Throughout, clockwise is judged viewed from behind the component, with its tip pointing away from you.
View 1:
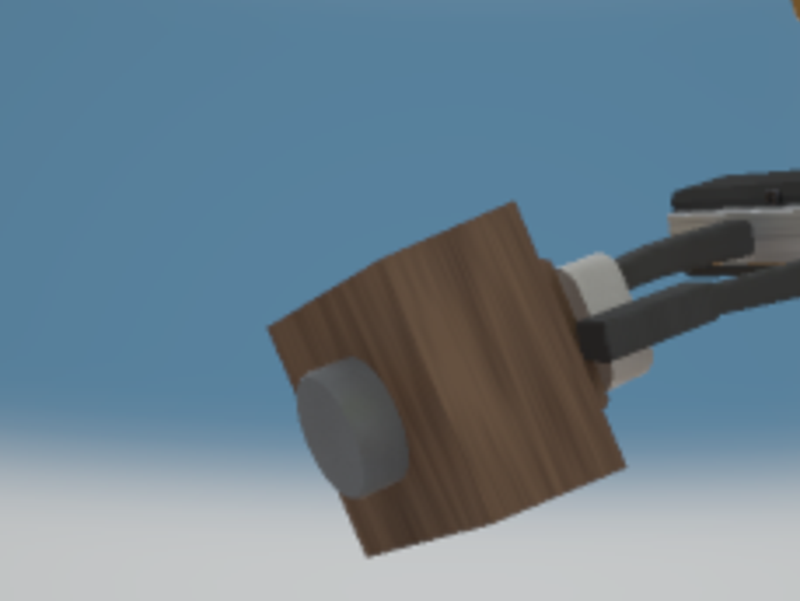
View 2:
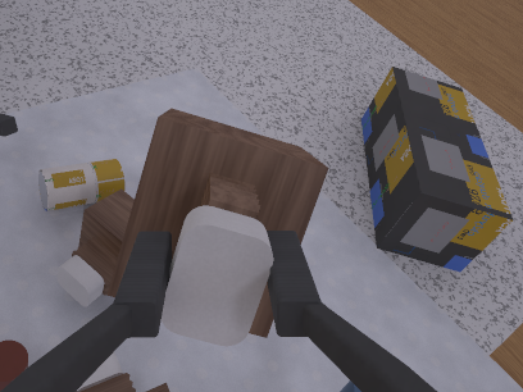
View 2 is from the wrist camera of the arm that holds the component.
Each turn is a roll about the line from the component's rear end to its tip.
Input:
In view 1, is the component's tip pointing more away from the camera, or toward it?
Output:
Toward

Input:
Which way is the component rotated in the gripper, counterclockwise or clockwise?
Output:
Clockwise
